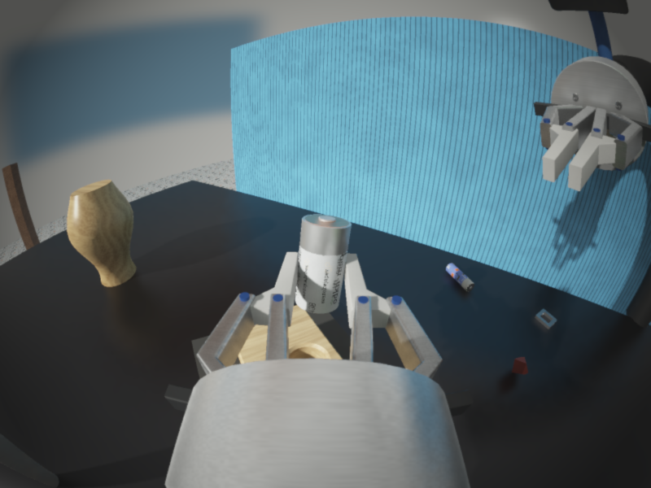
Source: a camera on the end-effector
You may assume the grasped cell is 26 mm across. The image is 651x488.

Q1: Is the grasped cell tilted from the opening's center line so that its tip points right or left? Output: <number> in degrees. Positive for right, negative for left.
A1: -5
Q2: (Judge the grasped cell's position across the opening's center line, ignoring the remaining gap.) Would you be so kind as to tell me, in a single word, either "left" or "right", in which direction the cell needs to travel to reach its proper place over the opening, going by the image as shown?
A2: left
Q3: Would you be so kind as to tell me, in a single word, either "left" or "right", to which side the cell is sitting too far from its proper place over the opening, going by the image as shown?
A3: right
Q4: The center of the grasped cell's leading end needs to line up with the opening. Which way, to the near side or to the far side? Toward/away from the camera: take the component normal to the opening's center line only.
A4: Near side
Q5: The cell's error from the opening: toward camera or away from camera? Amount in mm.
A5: Away from camera, 18 mm.
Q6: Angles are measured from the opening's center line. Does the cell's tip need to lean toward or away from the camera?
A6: It needs to lean away from the camera.
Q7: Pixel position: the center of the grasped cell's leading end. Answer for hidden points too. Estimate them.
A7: (317, 301)
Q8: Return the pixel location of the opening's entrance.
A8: (306, 360)
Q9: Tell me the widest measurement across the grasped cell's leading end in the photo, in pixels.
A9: 43
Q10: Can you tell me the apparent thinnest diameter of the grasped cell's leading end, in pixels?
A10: 23
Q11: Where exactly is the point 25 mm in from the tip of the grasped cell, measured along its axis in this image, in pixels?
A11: (321, 263)
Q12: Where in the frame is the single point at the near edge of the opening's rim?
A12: (306, 377)
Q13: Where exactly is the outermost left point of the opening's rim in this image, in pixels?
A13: (286, 360)
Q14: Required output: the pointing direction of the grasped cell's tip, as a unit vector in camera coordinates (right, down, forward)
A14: [-0.12, 0.93, 0.34]
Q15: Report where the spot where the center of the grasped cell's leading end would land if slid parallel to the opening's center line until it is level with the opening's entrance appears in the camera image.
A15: (316, 339)
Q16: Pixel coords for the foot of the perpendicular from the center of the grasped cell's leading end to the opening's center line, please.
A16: (305, 323)
